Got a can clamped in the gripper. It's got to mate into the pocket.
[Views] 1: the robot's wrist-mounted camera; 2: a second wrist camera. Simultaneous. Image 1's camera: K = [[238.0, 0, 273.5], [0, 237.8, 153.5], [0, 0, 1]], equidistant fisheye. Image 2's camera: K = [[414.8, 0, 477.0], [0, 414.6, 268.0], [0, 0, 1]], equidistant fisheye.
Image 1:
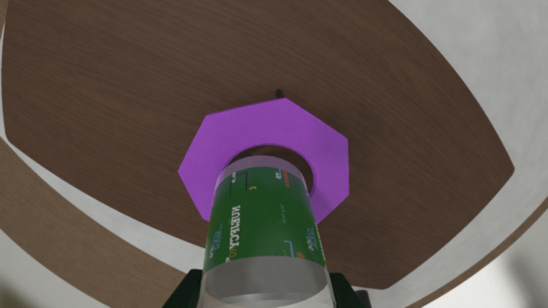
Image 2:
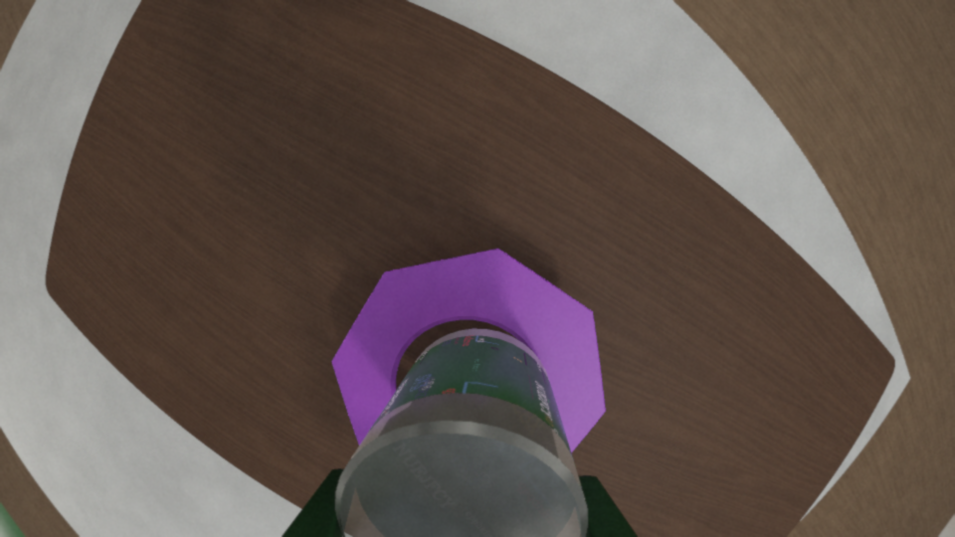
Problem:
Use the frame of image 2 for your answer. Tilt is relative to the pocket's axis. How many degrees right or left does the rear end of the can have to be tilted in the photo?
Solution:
3° right.
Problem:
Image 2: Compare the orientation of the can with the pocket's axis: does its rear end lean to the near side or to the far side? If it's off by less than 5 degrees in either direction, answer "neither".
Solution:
neither
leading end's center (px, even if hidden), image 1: (260, 191)
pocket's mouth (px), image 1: (268, 185)
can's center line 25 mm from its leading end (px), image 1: (262, 218)
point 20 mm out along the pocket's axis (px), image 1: (268, 205)
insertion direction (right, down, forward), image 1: [-0.03, -0.52, 0.85]
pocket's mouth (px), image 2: (466, 390)
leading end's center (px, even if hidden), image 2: (478, 397)
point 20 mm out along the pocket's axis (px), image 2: (464, 410)
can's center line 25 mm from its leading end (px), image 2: (474, 422)
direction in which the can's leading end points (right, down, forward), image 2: [0.06, -0.09, 0.99]
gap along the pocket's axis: 6.3 mm
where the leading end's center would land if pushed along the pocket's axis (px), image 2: (478, 391)
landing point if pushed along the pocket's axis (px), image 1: (260, 185)
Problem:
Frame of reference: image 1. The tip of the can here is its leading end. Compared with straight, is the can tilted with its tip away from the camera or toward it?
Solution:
It's tilted with its tip toward the camera.
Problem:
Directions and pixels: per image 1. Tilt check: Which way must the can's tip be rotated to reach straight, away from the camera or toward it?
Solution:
The tip must be rotated 2° away from the camera.
